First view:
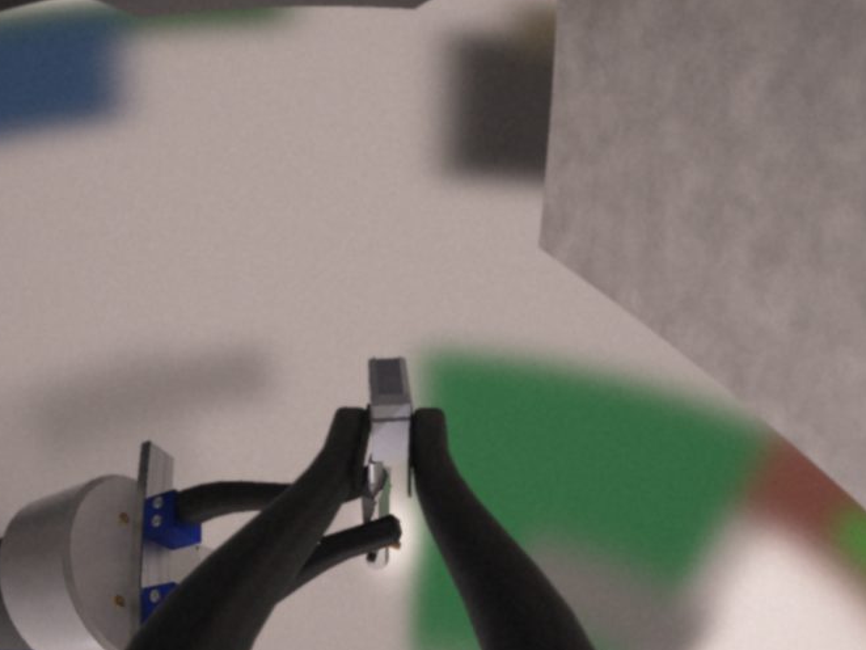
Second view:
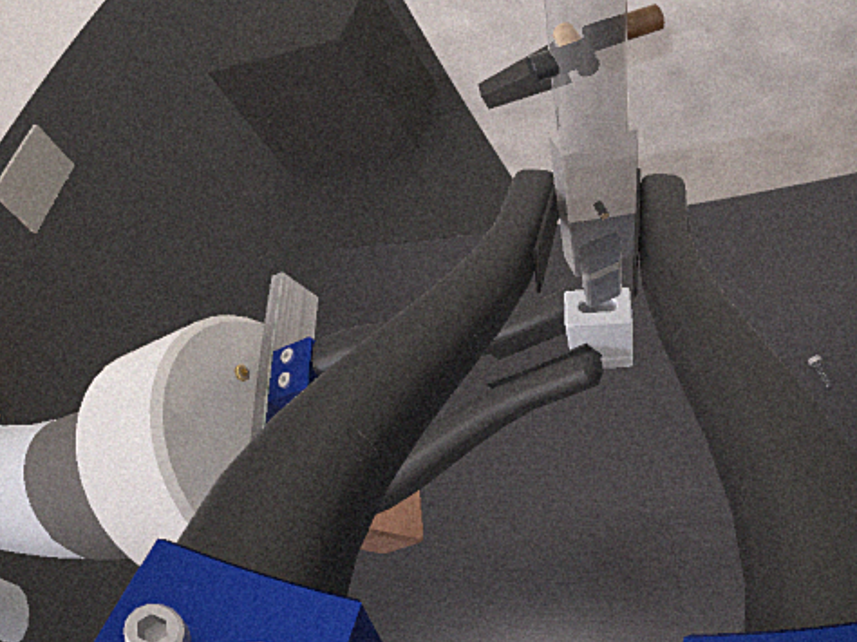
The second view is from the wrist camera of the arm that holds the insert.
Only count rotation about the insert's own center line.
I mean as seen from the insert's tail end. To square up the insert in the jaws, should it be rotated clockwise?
yes
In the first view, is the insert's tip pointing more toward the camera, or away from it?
toward
